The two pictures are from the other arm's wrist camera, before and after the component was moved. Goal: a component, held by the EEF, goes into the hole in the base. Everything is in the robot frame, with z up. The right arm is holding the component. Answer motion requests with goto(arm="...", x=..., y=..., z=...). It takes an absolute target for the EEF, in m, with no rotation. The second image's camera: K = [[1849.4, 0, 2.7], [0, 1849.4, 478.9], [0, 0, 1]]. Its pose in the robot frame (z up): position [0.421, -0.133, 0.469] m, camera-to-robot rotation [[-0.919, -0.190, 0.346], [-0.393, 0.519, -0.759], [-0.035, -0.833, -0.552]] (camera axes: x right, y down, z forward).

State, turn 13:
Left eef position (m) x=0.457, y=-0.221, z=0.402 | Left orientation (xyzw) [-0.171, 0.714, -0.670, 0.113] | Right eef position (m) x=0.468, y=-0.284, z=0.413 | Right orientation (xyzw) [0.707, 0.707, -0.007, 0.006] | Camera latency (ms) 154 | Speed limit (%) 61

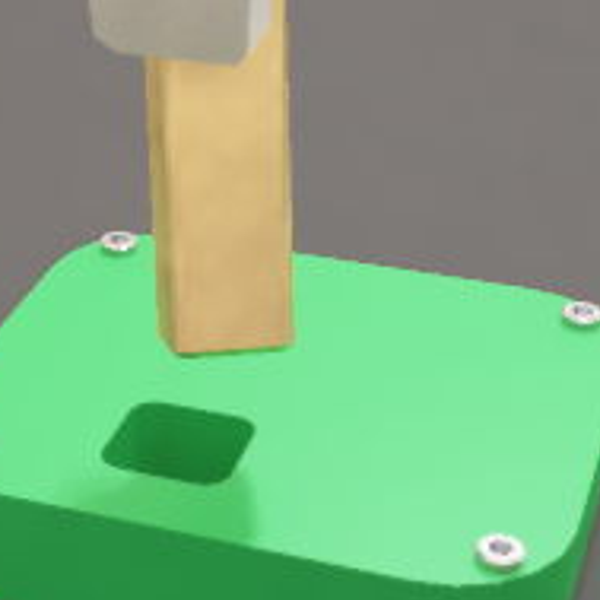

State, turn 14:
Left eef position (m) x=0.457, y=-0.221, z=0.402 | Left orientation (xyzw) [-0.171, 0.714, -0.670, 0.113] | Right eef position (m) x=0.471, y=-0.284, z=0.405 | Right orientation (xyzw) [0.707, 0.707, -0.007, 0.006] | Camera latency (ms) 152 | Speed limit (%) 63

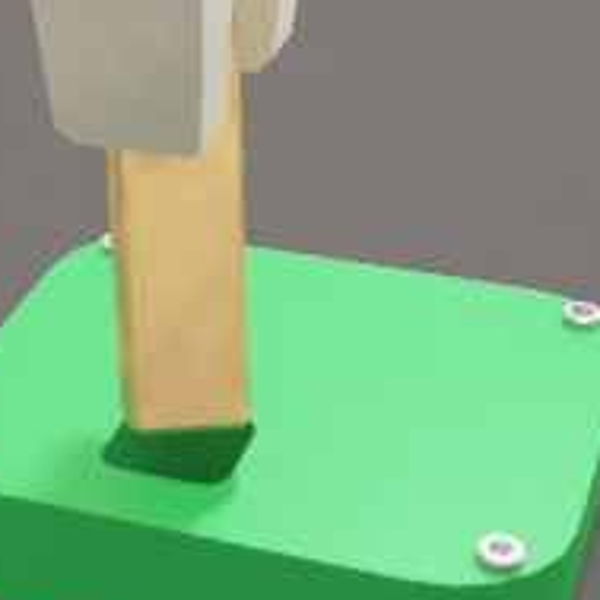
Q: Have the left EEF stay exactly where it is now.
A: goto(arm="left", x=0.457, y=-0.221, z=0.402)

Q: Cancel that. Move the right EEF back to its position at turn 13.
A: goto(arm="right", x=0.468, y=-0.284, z=0.413)

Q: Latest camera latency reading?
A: 152 ms

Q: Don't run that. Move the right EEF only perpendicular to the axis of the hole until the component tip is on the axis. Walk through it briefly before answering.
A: Now at x=0.471, y=-0.284, z=0.405
Move by x=0.001, y=-0.001, z=0.000
x: 0.471 + 0.001 = 0.472
y: -0.284 - 0.001 = -0.285
z: 0.405 + 0.000 = 0.405
Final answer: goto(arm="right", x=0.472, y=-0.285, z=0.405)
